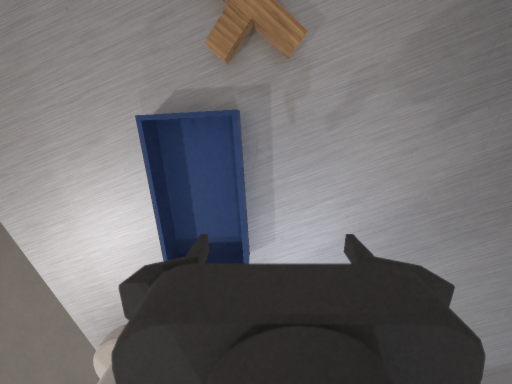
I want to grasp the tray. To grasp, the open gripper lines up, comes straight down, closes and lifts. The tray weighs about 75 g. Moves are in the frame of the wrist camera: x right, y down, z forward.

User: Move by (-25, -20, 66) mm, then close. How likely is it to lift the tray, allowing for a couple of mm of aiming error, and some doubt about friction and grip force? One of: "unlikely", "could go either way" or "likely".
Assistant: could go either way
